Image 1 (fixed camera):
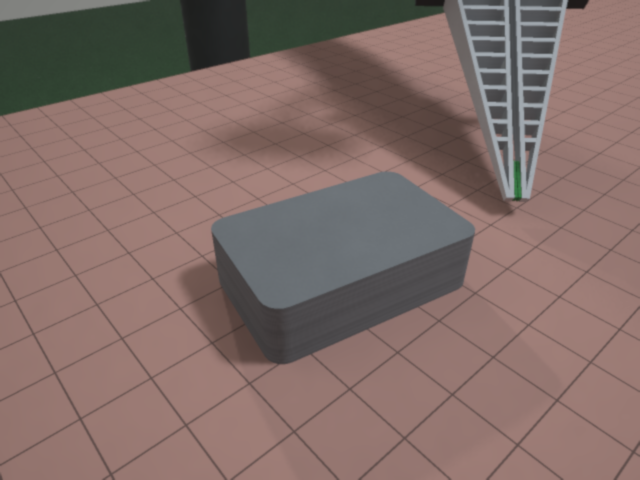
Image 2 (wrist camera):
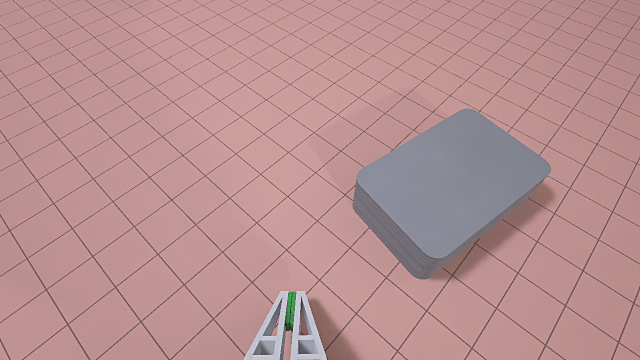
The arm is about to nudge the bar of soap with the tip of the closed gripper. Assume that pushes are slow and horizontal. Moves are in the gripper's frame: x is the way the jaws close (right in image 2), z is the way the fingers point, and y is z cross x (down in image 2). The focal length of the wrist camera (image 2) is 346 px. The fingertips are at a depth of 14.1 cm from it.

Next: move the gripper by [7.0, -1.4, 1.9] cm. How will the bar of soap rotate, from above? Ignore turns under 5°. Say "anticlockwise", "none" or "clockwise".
anticlockwise
